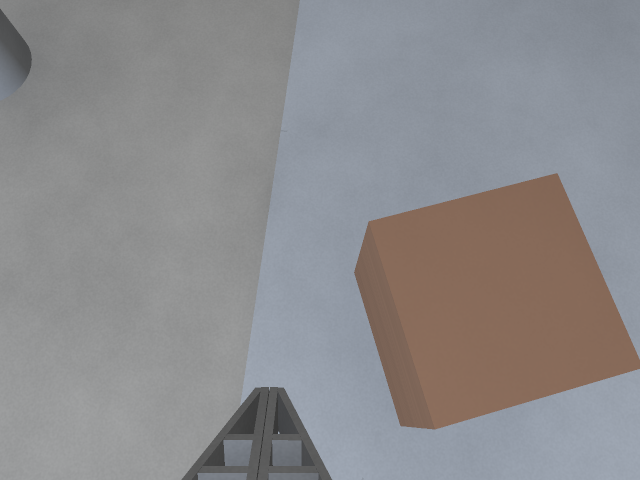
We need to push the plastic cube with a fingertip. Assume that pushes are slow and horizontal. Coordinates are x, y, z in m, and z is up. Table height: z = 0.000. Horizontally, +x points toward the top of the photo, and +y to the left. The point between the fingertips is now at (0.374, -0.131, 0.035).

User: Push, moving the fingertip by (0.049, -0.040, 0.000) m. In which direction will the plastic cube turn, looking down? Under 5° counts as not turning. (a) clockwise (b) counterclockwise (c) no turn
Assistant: a

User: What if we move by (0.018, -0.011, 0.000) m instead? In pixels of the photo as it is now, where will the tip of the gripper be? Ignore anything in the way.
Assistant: (317, 328)
